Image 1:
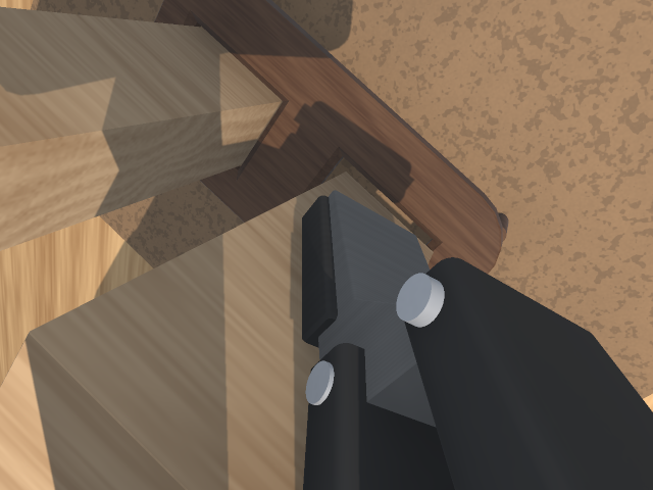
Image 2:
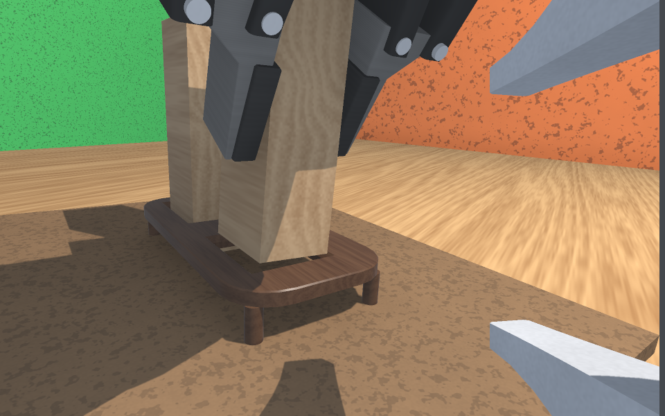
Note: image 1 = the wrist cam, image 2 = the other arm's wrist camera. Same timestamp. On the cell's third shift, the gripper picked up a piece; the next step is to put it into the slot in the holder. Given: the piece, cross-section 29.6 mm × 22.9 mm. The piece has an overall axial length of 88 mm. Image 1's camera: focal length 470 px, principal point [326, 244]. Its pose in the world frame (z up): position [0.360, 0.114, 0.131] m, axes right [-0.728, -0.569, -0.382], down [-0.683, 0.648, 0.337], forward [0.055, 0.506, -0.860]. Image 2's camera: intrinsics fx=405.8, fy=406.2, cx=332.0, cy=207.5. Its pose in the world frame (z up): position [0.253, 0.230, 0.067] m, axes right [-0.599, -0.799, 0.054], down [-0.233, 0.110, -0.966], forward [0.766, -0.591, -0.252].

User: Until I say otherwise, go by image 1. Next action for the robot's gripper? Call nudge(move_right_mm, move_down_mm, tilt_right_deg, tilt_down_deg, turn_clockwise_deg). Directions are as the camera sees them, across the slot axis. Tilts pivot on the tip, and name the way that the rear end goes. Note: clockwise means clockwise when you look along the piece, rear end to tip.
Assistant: nudge(-2.1, -2.0, -2, 3, 0)
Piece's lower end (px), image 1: [360, 242]
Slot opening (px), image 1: [355, 231]
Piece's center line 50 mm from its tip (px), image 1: [276, 330]
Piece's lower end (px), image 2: [270, 243]
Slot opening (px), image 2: [267, 245]
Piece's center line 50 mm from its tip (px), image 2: [283, 79]
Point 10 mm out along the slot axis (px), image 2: [267, 215]
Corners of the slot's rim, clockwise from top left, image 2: [212, 237], [276, 227], [325, 254], [254, 269]
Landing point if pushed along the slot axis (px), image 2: [270, 248]
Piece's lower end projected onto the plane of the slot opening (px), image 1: [362, 240]
